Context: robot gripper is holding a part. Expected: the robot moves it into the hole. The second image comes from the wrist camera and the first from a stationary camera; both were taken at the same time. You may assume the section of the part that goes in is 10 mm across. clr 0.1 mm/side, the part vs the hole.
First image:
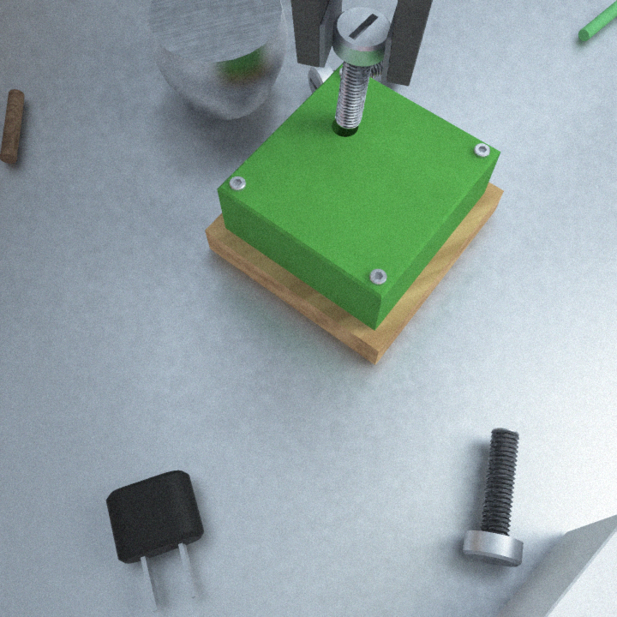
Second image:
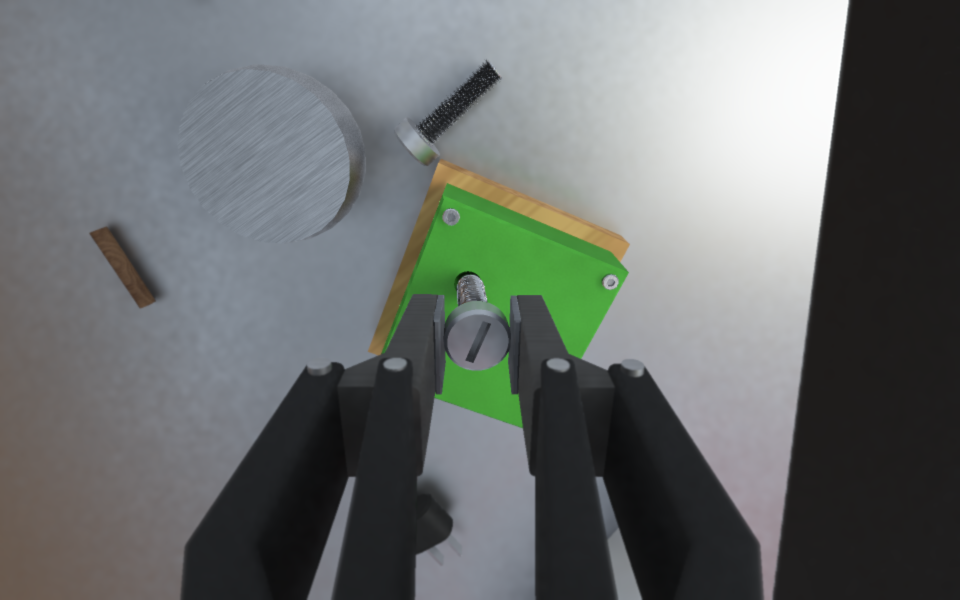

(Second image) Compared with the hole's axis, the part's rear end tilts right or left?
right
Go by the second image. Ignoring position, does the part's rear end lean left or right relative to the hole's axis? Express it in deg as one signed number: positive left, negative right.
-4
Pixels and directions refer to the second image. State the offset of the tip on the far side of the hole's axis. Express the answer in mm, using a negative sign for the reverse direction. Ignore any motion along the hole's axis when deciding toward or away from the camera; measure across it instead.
0
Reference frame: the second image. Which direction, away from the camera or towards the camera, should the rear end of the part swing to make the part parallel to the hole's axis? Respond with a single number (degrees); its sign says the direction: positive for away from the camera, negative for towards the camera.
1
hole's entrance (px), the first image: (345, 126)
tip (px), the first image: (348, 119)
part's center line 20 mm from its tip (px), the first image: (354, 81)
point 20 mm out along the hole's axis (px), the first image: (347, 88)
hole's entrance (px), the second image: (468, 284)
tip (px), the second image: (470, 287)
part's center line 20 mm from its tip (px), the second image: (473, 308)
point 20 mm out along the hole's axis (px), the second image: (466, 305)
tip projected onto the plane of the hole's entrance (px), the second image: (470, 283)
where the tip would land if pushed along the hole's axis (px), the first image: (347, 126)
